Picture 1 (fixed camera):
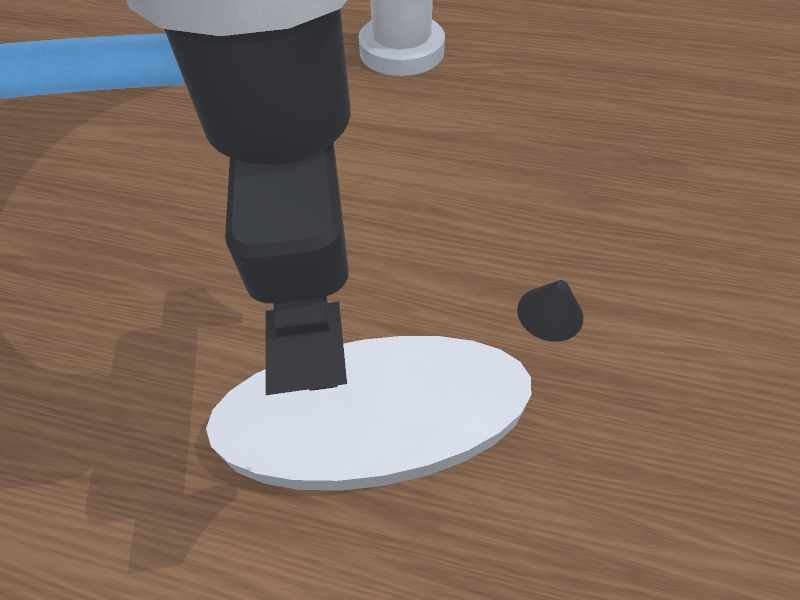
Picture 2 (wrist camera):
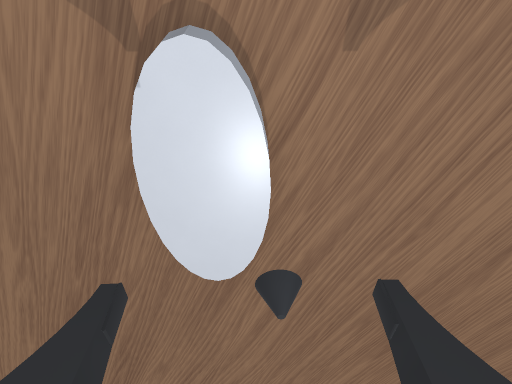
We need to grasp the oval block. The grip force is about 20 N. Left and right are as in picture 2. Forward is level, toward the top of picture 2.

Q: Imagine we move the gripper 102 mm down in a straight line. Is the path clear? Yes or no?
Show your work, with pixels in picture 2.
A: Path of the gripper's tip: (250, 288) to (249, 156)
Height above the table: 107 mm to 6 mm
After 88 mm, a finger hits the oval block at (164, 161).
Answer: No
